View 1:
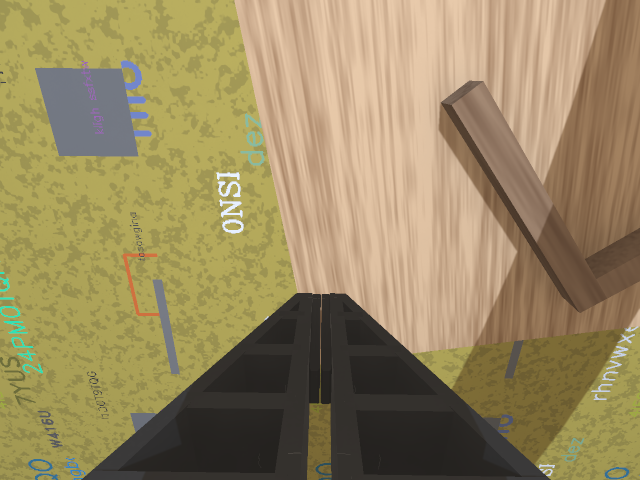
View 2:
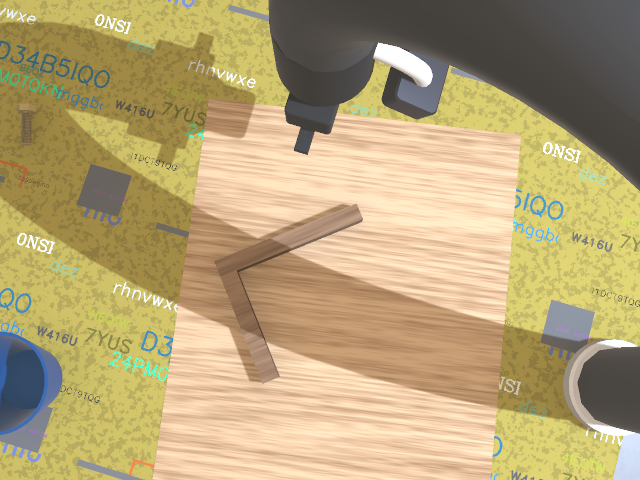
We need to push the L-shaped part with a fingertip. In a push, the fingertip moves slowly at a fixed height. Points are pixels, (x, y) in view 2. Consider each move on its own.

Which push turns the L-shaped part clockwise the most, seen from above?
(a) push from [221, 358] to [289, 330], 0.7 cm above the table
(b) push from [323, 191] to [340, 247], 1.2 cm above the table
(b)

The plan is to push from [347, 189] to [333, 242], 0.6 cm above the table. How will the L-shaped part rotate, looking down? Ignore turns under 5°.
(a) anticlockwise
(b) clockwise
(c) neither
b

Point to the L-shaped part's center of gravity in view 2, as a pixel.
[272, 277]

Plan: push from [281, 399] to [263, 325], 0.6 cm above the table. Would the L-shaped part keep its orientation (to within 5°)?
No

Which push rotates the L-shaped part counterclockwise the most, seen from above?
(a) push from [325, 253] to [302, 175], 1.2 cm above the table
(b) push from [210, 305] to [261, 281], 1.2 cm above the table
(a)

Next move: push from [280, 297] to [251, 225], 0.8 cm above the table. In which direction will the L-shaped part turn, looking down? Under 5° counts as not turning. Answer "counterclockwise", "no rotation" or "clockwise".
no rotation

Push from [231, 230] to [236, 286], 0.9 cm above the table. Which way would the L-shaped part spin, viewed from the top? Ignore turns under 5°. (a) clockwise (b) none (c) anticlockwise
c

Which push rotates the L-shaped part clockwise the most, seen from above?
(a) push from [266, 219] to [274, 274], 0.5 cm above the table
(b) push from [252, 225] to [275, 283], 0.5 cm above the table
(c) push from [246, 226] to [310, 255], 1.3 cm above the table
(c)
